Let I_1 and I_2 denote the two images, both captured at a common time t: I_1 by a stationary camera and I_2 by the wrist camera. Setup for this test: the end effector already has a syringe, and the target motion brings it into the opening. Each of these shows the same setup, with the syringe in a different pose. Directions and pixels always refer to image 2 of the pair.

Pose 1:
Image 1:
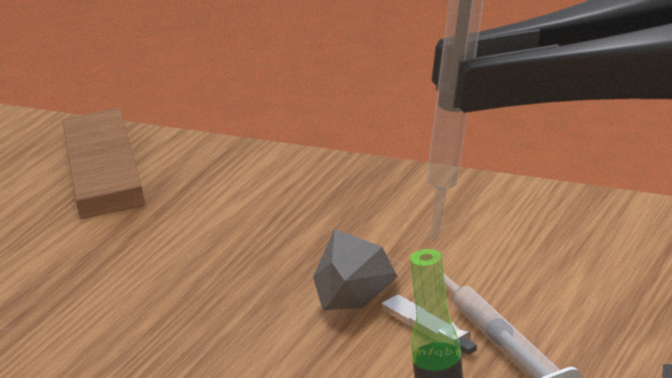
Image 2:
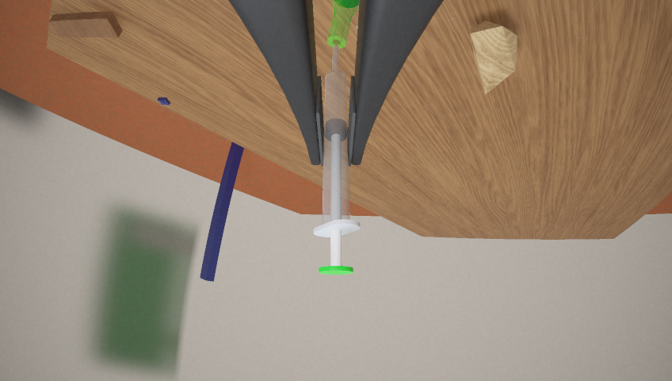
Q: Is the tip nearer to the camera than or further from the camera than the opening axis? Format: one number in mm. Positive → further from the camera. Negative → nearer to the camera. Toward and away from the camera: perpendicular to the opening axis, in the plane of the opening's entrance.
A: -3.5

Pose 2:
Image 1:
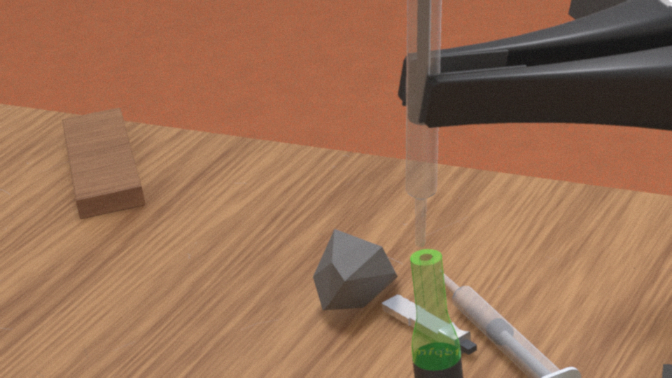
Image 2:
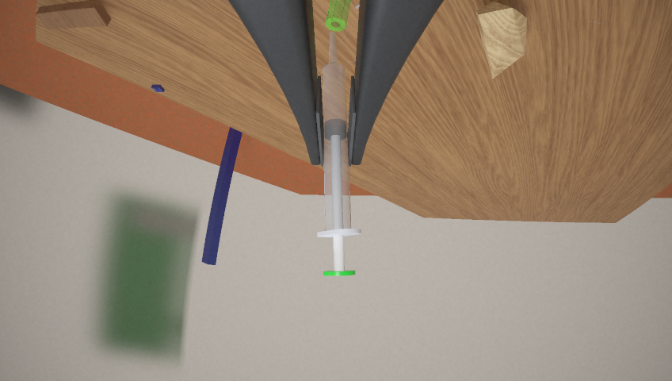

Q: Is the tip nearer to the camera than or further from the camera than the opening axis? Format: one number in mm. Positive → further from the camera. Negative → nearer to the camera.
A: 1.3

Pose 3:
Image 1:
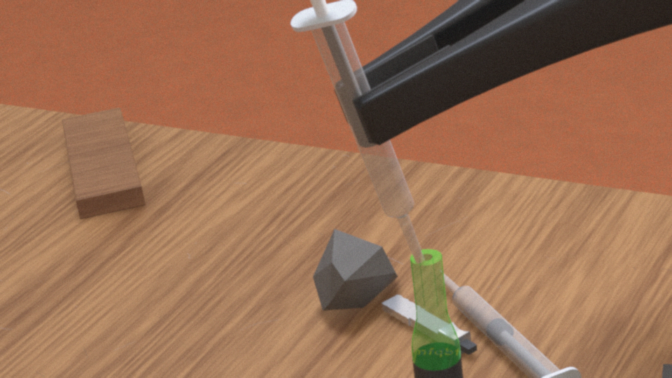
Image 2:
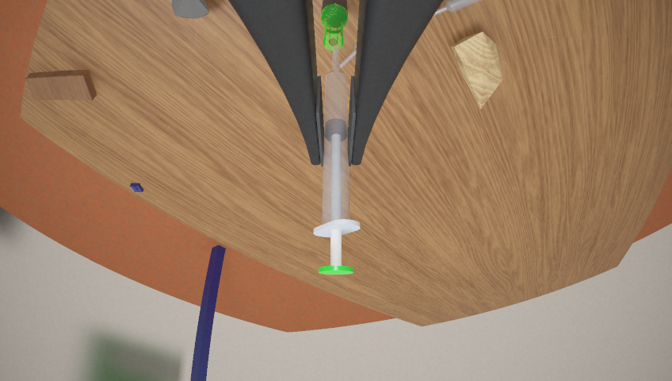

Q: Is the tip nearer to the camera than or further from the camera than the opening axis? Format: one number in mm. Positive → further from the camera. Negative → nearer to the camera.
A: 2.9
